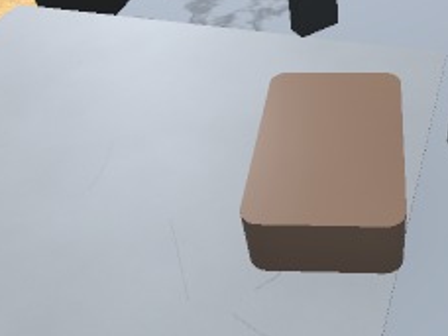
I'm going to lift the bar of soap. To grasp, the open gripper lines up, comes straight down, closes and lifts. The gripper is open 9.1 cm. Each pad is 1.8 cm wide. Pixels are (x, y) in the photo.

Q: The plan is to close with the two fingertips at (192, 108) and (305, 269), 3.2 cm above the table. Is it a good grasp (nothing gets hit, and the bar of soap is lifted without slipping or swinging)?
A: No.
